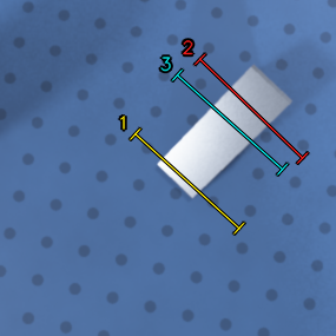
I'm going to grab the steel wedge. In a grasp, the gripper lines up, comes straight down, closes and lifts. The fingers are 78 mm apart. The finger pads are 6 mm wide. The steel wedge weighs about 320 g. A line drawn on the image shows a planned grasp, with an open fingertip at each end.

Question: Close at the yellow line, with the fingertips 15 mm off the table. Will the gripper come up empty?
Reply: Yes
